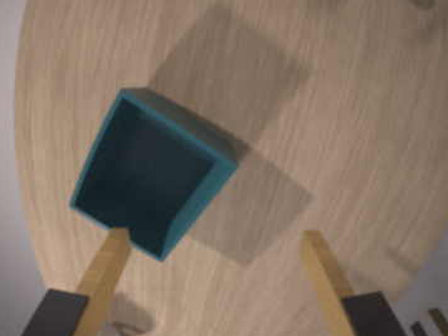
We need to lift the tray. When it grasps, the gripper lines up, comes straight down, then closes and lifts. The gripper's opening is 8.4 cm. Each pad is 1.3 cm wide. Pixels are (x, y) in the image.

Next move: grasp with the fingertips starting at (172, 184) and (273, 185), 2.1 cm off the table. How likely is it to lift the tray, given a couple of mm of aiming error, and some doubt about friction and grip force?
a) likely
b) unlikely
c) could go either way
a
